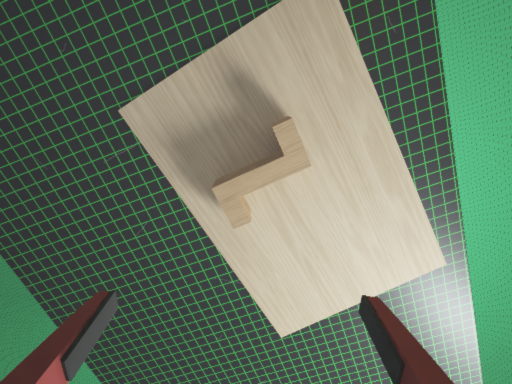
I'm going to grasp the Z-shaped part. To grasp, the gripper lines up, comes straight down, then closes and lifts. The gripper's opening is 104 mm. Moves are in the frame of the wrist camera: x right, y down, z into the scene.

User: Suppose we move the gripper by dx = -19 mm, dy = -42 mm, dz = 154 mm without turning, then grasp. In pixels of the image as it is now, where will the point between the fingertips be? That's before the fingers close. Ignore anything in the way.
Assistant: (229, 197)

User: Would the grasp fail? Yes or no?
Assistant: No
